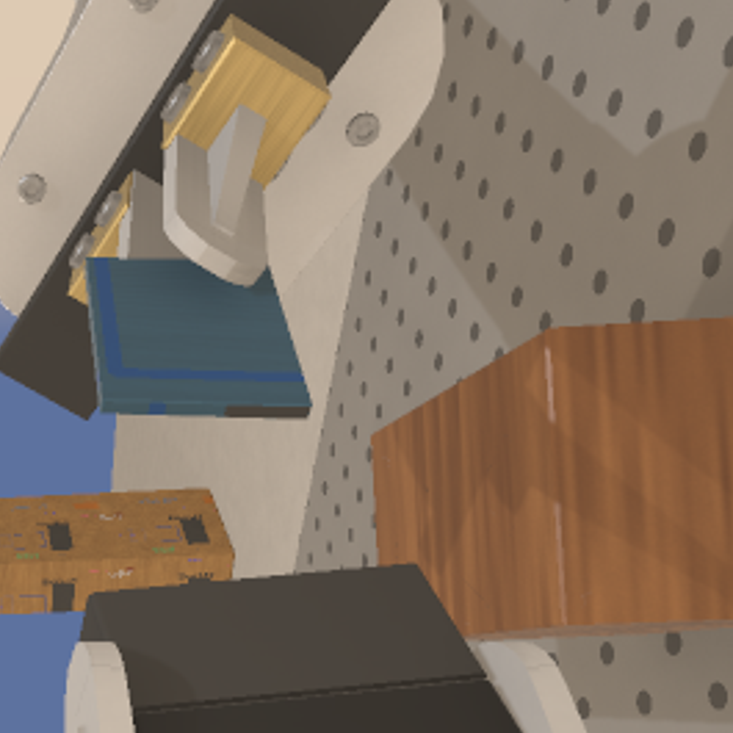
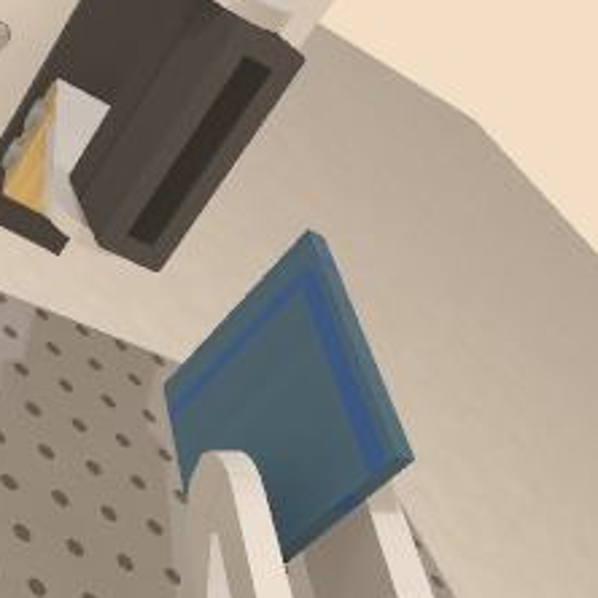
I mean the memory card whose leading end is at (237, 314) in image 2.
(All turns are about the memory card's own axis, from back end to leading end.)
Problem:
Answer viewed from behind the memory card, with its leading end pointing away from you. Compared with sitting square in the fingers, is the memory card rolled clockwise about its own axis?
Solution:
Yes
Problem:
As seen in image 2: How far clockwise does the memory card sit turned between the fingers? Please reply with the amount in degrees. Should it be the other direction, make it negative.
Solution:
26
